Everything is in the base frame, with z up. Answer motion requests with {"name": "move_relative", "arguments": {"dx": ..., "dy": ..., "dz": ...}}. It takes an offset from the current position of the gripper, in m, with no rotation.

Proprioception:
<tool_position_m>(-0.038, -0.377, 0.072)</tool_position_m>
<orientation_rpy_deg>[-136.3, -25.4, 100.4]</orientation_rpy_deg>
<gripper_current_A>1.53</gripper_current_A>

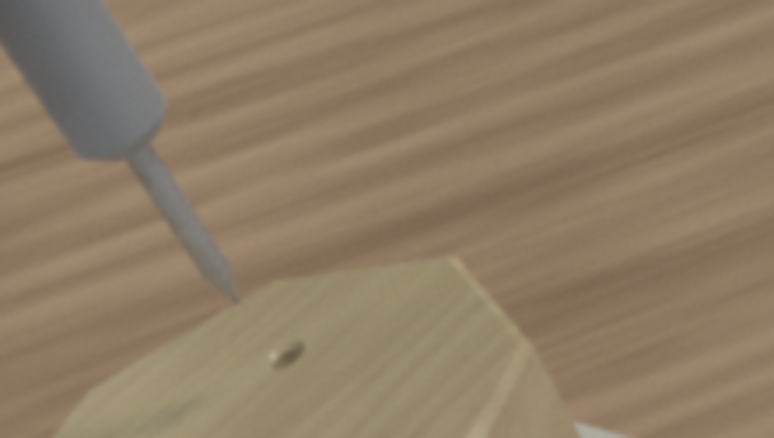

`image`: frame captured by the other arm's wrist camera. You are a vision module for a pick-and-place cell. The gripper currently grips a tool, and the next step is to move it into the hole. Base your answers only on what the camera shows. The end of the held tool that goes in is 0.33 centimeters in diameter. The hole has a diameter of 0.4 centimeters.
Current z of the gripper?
0.072 m
